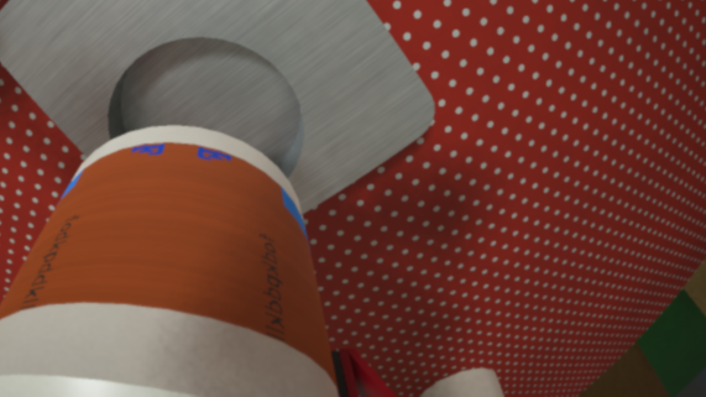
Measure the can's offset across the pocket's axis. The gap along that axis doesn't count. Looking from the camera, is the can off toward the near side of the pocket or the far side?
Far side

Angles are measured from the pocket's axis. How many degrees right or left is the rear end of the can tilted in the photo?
3.1° right.

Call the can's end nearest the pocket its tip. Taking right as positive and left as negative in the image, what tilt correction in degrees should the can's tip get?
3.1°

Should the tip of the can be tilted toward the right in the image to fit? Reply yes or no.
yes

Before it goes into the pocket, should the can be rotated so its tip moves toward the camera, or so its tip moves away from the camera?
It should be rotated so its tip moves toward the camera.

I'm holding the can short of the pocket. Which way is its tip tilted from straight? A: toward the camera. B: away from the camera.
B
